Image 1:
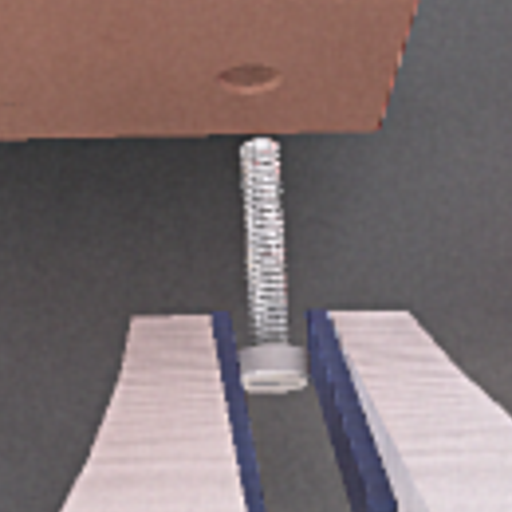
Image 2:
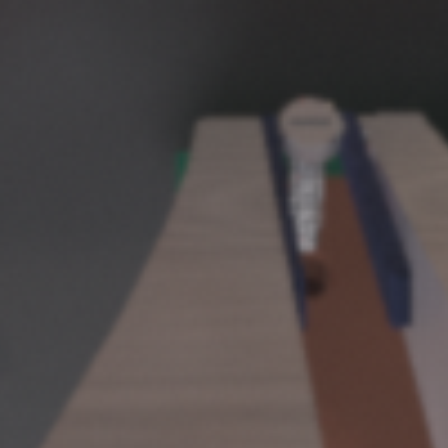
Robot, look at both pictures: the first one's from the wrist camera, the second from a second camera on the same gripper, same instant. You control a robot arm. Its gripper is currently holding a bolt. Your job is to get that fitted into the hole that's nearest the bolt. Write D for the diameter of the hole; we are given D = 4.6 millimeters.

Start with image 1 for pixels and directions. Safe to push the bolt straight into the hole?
Yes. It's lined up and straight, so guide it straight in.
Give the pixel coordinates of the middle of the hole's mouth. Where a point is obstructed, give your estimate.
[249, 79]
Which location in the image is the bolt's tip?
[259, 146]
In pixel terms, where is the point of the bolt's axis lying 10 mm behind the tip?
[266, 271]
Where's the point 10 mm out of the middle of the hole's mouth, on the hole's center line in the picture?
[255, 200]
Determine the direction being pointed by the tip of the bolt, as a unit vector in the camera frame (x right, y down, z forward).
[-0.02, -0.88, 0.48]
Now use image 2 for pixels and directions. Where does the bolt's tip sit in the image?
[303, 239]
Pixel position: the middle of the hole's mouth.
[307, 273]
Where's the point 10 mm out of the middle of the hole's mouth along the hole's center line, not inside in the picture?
[311, 216]
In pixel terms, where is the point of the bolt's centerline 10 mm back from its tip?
[307, 178]
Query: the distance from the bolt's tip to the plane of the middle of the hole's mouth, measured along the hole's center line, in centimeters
0.5
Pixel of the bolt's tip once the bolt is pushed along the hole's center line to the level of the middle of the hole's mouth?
[301, 270]
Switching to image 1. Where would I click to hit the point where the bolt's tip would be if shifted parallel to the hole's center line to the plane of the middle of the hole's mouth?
[256, 81]
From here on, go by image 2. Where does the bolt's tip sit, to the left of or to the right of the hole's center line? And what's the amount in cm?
0.1 cm left
